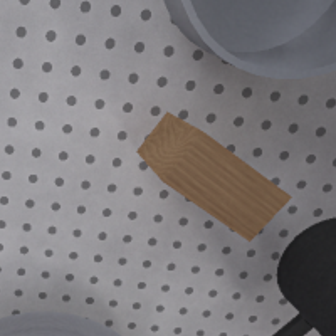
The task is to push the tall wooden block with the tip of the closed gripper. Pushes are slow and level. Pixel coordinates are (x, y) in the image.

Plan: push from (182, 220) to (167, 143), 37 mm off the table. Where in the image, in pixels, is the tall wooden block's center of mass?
(205, 171)

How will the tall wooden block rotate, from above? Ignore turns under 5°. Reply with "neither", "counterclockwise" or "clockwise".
clockwise
